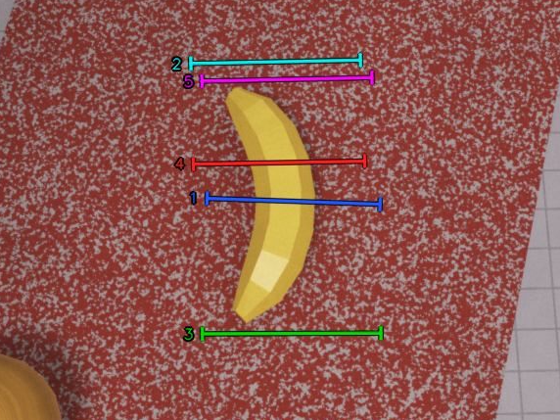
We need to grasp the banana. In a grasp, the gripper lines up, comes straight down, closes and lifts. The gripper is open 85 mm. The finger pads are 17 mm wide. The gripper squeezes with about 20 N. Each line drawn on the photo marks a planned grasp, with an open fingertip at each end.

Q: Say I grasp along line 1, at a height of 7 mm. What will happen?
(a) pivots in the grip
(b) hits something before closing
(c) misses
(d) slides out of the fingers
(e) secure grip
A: e
